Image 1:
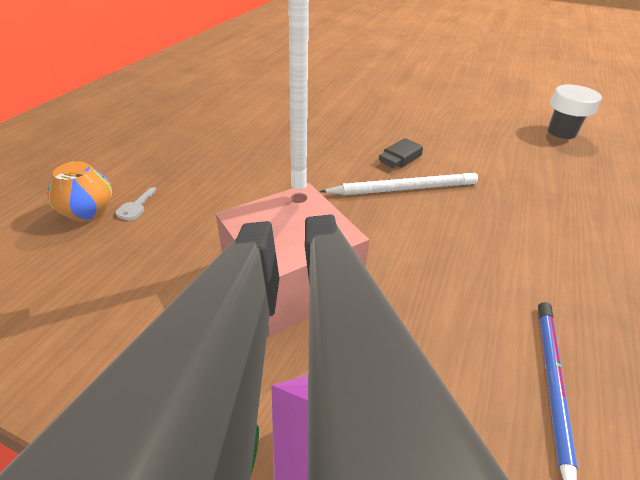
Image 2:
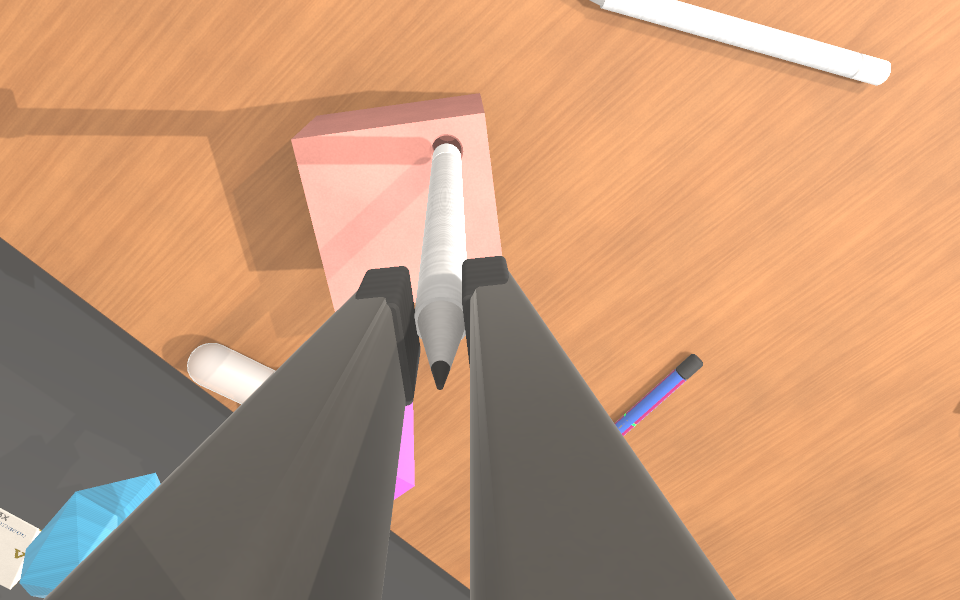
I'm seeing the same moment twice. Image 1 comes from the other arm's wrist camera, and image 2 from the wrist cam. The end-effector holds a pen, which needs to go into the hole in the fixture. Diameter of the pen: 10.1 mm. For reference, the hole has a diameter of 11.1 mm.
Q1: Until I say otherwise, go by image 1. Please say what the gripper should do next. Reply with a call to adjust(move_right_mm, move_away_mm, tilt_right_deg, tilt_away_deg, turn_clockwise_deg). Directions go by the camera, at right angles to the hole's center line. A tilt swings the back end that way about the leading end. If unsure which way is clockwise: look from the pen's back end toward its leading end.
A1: adjust(-0.3, 0.0, 0, 0, 0)
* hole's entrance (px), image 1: (298, 197)
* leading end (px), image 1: (298, 186)
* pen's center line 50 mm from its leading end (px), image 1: (298, 115)
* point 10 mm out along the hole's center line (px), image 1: (298, 185)
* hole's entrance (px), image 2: (446, 151)
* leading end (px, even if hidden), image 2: (446, 157)
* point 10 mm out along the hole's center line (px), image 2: (446, 157)
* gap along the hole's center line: 0.92 cm
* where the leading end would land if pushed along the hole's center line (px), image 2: (447, 151)
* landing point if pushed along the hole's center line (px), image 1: (298, 197)
